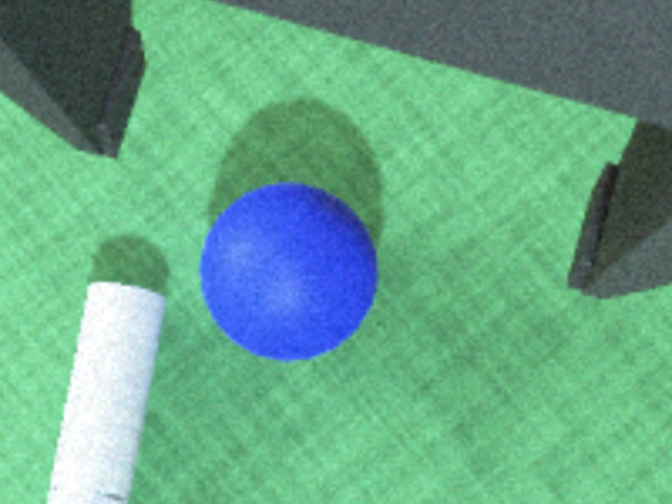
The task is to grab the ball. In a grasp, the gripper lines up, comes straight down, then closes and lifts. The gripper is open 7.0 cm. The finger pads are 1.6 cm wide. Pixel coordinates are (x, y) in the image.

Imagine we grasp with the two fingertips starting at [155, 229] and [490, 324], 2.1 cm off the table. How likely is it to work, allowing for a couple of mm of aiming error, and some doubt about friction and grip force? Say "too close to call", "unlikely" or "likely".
too close to call
